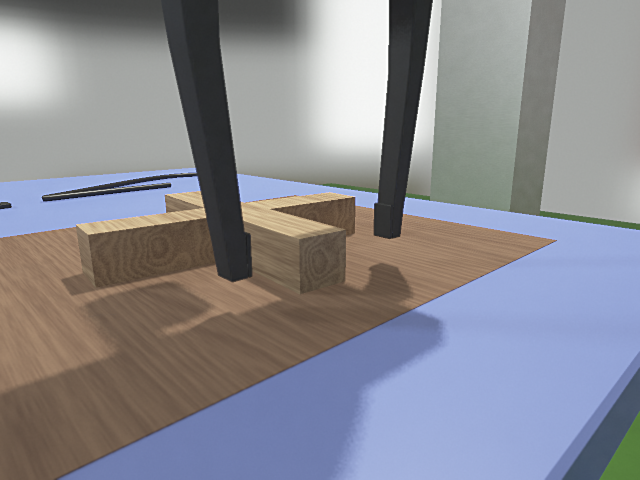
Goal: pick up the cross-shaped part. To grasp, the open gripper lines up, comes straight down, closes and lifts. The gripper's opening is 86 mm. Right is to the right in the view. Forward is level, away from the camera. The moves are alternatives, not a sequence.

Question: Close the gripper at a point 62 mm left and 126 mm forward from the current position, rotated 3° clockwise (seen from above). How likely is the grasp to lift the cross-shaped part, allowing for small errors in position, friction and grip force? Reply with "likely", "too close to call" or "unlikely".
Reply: unlikely

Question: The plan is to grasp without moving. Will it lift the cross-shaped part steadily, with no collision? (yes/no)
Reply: yes

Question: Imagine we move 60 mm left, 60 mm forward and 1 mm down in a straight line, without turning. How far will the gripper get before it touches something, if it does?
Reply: About 57 mm
